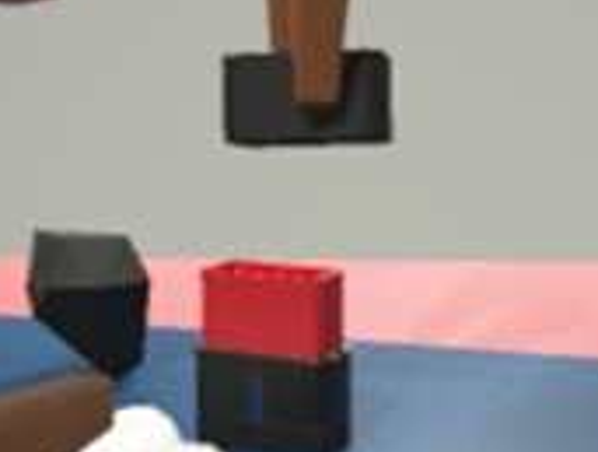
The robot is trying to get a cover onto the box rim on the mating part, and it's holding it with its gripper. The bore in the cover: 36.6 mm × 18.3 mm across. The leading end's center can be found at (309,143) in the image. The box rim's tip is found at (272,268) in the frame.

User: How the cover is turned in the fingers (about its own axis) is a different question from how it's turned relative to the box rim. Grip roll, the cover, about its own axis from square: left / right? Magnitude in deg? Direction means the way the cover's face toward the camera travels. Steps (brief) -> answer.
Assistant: Across its leading end, its midline runs from (231,145) to (389,141)
Square in the fingers, that would run from (228,143) to (387,143)
So it's rolled about 23° left
Final answer: 23° left
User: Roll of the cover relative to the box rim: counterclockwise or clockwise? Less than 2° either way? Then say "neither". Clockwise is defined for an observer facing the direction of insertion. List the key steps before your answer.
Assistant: Across its leading end, its midline runs from (231,145) to (389,141)
Matched to the box rim, that would run from (239,146) to (383,139)
So it's rolled about 14° counterclockwise
Final answer: counterclockwise
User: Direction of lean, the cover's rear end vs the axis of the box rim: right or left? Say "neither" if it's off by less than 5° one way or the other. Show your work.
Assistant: Leading end at (309,143)
10 mm back along its center line: (308,104)
If it were straight, that would be at (309,103)
The difference has a component of 0.5 px left
At about 3.92 px/mm, that's 0.5 / 3.92 = 0.1 mm
Its rear end leans asin(0.1 / 10) = 1° that way, so its leading end points right
Final answer: neither
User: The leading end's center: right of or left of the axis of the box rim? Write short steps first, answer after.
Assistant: Leading end at (309,143), box rim at (272,268)
Gap along the axis ≈ 32.3 mm
Pushed straight on, it lands at (309,267)
Its miss has a component of 37.4 px right
Scale that way ≈ 3.83 px/mm
Offset = 37.4 / 3.83 = 9.8 mm
Final answer: right
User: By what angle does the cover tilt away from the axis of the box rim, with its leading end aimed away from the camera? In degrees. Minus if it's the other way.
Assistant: -8
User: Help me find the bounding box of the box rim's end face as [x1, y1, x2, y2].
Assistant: [196, 259, 348, 279]
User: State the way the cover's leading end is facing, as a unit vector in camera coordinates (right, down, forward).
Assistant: [0.01, 1.00, 0.06]
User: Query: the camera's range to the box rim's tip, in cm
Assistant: 28.8 cm
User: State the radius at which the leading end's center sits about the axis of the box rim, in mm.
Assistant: 9.9
